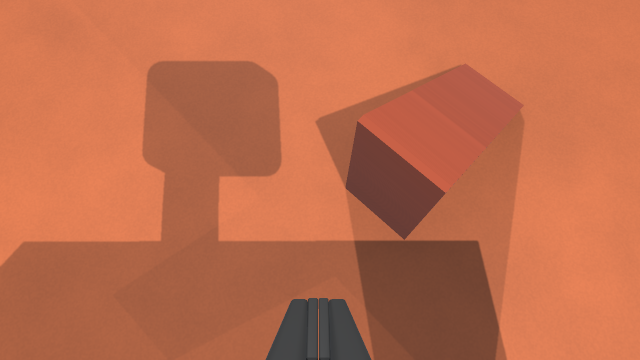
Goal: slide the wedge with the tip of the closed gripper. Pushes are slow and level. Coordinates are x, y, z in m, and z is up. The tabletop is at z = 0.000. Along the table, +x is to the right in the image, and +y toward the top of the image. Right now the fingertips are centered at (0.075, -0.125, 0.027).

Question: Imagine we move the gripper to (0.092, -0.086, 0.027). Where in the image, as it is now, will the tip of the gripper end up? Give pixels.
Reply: (386, 153)

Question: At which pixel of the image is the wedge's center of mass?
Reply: (430, 145)

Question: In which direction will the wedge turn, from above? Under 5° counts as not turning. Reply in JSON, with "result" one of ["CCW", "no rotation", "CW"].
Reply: {"result": "CW"}
